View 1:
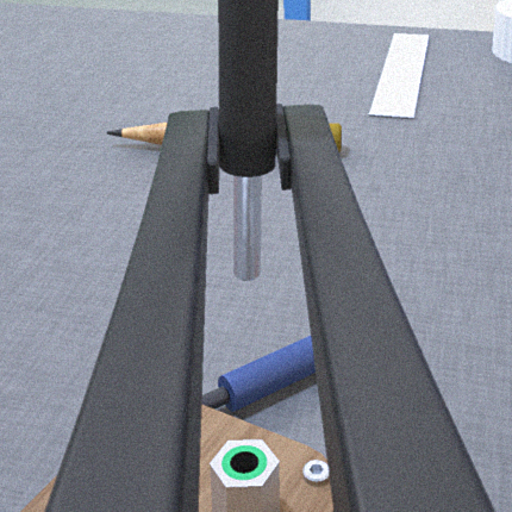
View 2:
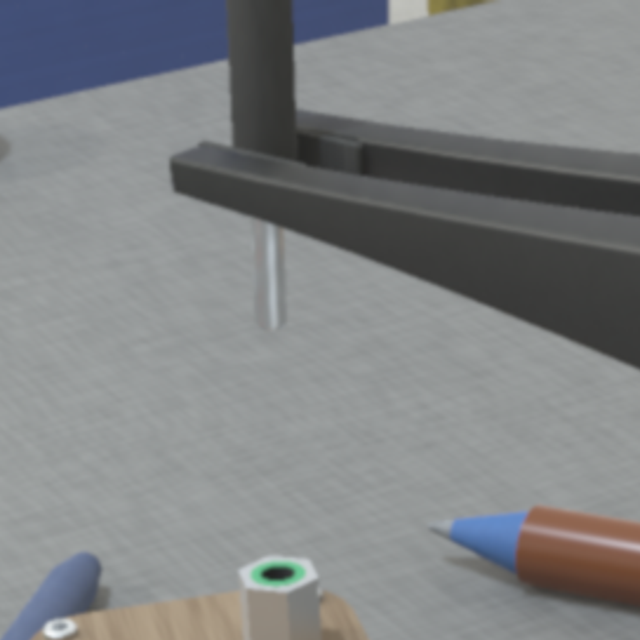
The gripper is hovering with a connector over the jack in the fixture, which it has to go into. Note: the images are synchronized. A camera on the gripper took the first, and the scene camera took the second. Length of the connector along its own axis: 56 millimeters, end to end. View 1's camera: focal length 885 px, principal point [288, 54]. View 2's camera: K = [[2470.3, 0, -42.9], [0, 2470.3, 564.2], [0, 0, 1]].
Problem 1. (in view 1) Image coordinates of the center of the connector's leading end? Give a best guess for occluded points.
[247, 275]
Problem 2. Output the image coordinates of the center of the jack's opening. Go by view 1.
[244, 462]
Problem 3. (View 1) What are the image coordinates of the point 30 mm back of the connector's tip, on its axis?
[247, 83]
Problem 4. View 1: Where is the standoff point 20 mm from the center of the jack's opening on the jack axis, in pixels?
[240, 358]
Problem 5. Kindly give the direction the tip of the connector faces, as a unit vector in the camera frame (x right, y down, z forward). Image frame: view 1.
[-0.02, 0.94, 0.33]
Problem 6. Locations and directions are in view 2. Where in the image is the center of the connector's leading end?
[271, 326]
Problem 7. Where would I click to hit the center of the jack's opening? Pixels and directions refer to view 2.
[278, 573]
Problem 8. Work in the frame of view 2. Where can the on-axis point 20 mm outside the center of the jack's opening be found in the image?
[269, 435]
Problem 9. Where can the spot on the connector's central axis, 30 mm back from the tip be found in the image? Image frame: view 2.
[262, 93]
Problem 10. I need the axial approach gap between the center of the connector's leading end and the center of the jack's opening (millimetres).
34.5 mm
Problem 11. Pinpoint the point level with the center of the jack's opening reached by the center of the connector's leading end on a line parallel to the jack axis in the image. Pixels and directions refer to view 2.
[286, 570]
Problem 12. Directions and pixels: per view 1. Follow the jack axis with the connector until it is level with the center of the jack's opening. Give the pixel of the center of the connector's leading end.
[252, 462]
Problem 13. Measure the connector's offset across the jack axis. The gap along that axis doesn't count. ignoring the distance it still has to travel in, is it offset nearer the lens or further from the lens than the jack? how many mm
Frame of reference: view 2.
further from the lens, 0.8 mm
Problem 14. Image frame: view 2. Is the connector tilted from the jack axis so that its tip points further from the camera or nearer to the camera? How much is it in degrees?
nearer, 1.1 degrees
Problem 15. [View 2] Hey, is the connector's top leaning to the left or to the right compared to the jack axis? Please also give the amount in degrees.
right, 1.4 degrees
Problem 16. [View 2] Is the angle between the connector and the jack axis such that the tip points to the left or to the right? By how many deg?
left, 1.4 degrees
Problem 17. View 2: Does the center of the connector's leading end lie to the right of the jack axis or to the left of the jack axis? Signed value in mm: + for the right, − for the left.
1.1
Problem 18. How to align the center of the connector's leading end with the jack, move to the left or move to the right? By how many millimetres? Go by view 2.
left, 1.1 mm
